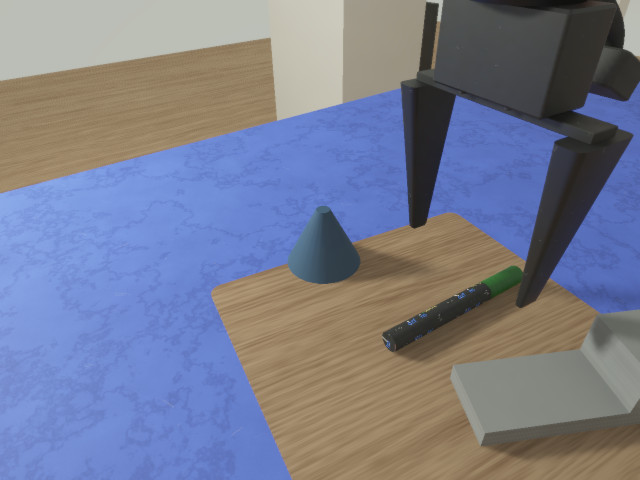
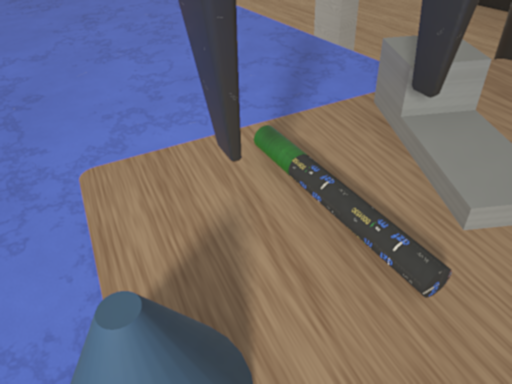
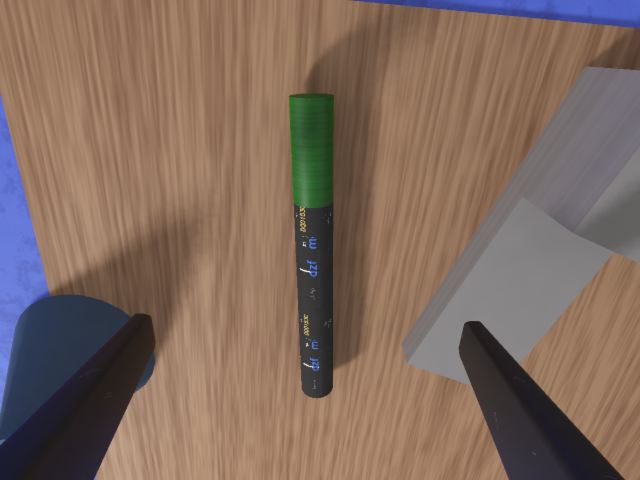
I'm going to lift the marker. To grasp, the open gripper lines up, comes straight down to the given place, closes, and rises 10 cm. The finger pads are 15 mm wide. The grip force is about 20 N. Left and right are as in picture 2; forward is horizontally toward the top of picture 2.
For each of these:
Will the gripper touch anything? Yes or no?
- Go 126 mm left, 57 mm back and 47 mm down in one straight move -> No
